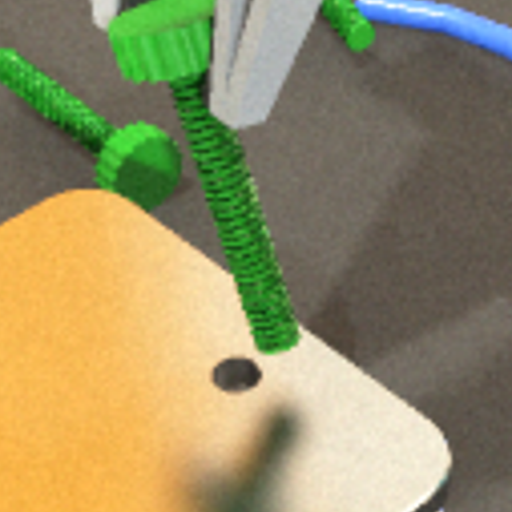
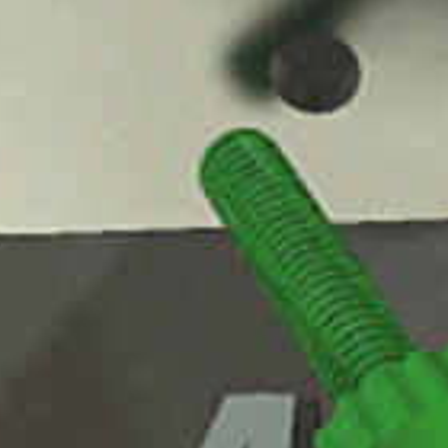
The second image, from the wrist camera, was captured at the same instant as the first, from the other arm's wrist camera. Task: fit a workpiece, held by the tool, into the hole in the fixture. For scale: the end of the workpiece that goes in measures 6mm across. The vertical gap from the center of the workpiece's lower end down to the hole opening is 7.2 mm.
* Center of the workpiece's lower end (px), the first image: (279, 342)
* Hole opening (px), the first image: (236, 374)
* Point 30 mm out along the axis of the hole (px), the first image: (215, 188)
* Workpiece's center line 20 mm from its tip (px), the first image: (230, 193)
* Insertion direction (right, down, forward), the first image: [-0.08, 0.61, 0.79]
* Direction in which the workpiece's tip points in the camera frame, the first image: [0.18, 0.78, 0.59]
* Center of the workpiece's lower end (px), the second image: (238, 165)
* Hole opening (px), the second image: (315, 73)
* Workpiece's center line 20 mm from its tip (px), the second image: (334, 312)
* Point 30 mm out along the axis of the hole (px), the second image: (288, 296)
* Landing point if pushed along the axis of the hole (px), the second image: (246, 116)
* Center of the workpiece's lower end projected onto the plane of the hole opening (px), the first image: (282, 383)

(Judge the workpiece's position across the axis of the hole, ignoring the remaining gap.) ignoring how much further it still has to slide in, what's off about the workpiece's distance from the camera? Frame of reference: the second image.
it's too far

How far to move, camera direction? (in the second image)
4 mm toward the camera.

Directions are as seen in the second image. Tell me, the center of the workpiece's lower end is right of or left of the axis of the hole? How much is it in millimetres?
4 mm left

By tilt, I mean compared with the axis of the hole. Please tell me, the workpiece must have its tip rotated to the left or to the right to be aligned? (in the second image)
To the right.

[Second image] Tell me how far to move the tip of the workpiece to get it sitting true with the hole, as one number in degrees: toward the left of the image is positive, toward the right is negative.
-21°

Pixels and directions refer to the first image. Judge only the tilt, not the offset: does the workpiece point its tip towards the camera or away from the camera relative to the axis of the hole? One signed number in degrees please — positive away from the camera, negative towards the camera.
-18

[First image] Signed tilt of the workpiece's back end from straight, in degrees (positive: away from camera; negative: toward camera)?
+18°
